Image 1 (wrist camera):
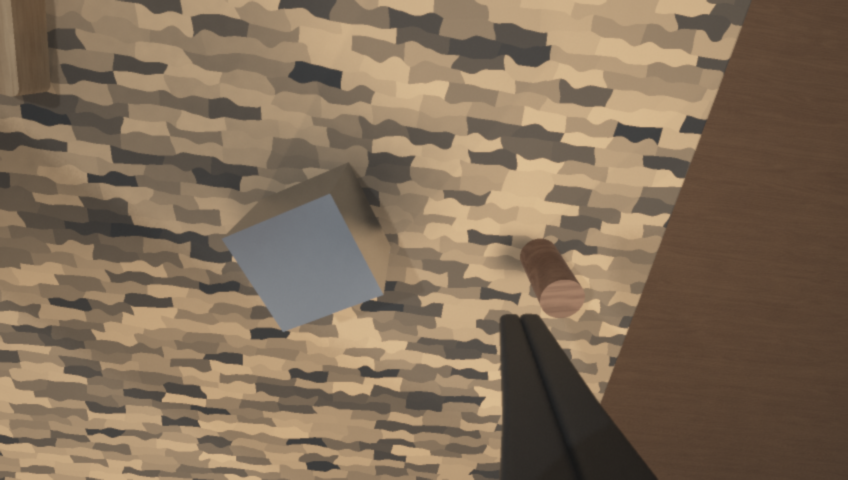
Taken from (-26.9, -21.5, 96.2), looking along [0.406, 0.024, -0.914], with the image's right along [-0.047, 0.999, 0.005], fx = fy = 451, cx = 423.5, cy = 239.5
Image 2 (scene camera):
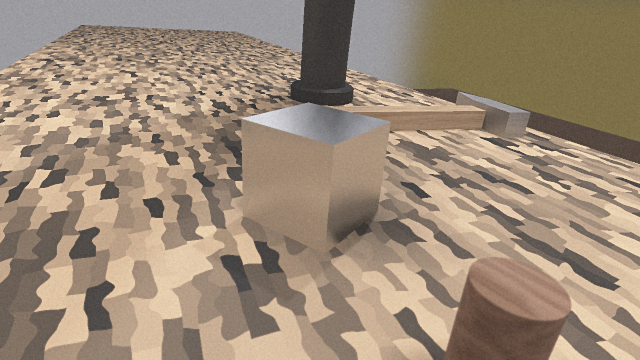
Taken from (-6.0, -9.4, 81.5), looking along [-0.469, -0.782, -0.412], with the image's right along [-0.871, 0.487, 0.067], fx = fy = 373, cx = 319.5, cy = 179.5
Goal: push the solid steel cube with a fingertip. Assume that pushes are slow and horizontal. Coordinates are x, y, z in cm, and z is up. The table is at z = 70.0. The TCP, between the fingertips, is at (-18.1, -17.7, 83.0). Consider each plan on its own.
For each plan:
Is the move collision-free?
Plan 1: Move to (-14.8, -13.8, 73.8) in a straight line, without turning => No
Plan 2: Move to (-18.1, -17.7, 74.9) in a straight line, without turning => Yes
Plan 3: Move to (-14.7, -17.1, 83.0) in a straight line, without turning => Yes
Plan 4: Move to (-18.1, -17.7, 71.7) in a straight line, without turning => Yes
